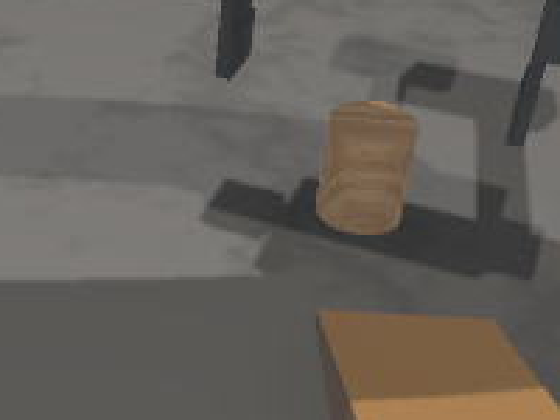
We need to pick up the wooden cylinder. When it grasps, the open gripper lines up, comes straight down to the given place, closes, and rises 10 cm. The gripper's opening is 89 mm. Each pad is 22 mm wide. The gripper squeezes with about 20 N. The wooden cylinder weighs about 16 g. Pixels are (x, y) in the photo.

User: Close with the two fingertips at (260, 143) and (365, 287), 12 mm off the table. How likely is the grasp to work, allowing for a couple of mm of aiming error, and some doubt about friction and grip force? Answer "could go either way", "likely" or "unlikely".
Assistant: unlikely
